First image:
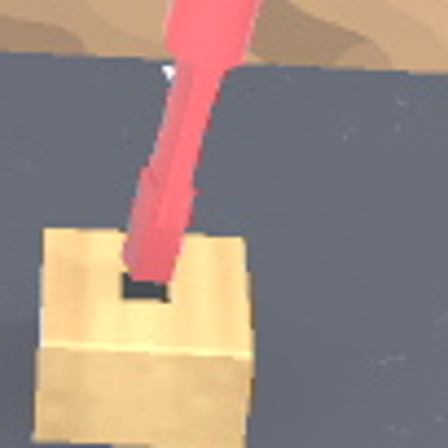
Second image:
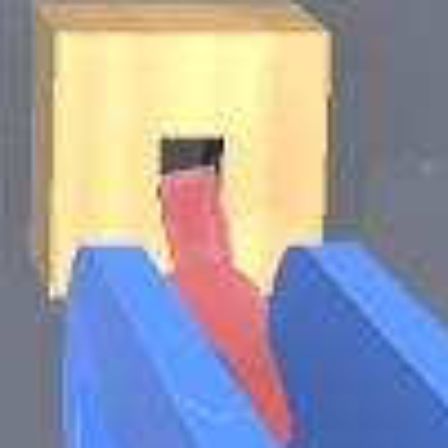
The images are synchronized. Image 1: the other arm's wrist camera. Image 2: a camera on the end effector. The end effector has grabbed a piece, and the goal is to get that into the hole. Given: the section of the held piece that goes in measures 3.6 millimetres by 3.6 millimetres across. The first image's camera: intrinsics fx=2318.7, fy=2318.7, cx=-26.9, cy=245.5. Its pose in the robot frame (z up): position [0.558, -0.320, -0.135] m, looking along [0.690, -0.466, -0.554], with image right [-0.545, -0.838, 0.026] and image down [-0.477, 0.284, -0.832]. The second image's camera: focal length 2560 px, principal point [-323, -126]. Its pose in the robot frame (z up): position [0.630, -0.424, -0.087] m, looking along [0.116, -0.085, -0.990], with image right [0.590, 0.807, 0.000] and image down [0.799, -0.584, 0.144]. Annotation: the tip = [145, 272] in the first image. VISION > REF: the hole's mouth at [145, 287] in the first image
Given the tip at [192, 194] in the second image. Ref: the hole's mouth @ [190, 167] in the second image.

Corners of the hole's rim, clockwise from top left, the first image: [121, 272], [169, 274], [170, 302], [121, 299]
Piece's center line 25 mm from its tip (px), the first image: [213, 8]
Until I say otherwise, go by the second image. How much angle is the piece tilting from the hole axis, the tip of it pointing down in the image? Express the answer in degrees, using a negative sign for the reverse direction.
-4
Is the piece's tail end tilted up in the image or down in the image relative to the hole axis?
Down
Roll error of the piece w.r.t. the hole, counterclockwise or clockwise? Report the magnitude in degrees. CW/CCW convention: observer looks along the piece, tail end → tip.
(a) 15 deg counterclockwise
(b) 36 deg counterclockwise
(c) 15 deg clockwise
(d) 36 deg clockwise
a
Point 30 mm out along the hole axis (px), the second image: [302, 313]
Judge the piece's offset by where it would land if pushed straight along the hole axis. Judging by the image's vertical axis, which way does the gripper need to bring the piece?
Up
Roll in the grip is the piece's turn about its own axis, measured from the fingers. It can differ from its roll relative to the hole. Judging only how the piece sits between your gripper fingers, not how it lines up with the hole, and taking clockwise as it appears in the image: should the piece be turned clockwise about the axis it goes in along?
Yes
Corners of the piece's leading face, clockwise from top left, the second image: [162, 176], [211, 166], [222, 212], [173, 221]
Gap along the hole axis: 0.5 mm
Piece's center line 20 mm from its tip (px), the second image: [206, 311]
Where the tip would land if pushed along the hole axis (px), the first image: [144, 276]
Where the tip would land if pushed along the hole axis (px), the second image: [190, 192]
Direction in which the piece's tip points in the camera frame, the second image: [0.15, -0.21, 0.97]
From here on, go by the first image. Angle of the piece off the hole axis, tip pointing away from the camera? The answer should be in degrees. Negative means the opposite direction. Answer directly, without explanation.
-5
